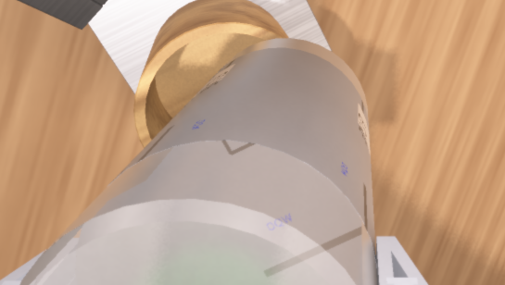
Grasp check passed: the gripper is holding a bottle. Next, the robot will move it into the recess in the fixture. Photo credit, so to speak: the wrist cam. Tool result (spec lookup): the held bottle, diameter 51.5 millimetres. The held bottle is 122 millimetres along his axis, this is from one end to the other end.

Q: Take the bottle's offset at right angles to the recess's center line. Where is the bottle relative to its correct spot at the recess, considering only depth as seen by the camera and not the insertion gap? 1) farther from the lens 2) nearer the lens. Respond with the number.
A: 1
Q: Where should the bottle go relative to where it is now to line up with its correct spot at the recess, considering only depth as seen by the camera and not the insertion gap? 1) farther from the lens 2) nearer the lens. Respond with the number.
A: 2
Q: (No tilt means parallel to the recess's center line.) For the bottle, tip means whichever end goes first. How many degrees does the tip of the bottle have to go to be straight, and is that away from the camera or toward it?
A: 4.4°, toward the camera
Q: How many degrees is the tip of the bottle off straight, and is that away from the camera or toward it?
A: 4.4°, away from the camera
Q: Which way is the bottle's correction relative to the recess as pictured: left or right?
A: Left
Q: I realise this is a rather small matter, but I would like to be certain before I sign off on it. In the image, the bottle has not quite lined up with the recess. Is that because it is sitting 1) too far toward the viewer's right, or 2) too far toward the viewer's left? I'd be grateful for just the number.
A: 1
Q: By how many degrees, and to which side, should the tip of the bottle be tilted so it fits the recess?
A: 14.4° to the left
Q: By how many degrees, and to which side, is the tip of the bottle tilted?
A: 14.4° to the right
